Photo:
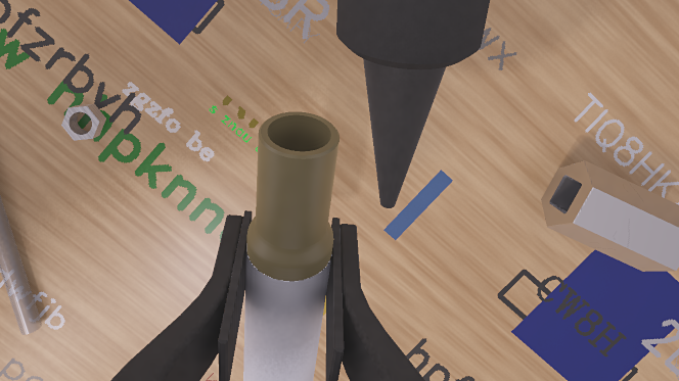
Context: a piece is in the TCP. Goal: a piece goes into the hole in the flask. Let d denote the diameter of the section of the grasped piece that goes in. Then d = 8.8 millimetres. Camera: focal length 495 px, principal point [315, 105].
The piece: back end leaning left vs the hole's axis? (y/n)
yes
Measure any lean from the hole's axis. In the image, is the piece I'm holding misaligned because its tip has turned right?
Yes
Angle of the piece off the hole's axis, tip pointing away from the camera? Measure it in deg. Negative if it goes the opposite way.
-0.6
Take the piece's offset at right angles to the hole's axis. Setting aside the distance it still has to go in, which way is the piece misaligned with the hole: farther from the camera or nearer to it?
Nearer
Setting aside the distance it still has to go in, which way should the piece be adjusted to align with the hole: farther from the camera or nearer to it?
Farther
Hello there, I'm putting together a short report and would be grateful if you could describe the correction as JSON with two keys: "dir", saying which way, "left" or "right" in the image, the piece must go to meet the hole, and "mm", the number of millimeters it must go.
{"dir": "left", "mm": 14}
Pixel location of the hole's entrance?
[299, 132]
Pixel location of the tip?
[387, 203]
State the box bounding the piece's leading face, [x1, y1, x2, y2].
[380, 198, 395, 208]
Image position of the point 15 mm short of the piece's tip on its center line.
[400, 92]
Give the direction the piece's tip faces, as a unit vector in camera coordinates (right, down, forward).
[-0.02, 0.86, 0.50]
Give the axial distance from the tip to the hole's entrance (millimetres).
10
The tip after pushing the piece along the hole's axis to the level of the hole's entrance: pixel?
[375, 260]
